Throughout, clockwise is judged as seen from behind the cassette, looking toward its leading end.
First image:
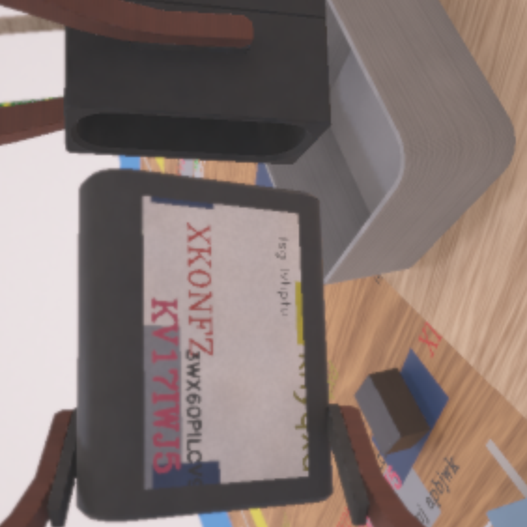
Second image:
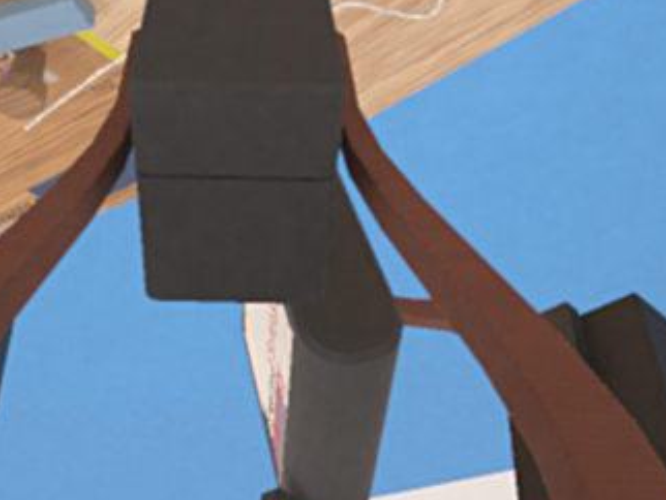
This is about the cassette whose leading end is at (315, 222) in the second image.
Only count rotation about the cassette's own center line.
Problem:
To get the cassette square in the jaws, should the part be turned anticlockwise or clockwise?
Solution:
Anticlockwise
